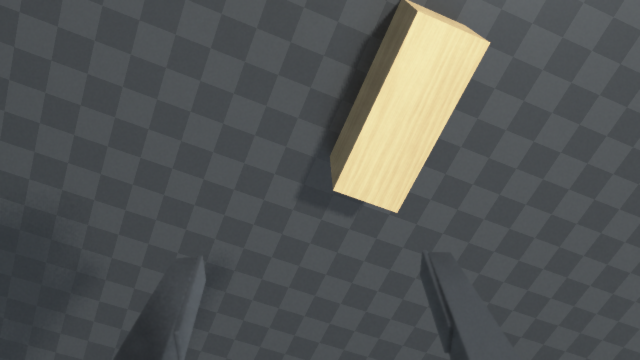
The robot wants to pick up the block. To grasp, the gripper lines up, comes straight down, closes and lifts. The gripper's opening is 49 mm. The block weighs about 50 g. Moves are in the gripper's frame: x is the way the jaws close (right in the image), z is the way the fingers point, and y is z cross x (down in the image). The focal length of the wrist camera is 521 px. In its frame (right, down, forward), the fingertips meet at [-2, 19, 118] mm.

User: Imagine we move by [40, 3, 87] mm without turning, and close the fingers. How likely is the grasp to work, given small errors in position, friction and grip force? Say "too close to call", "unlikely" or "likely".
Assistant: unlikely
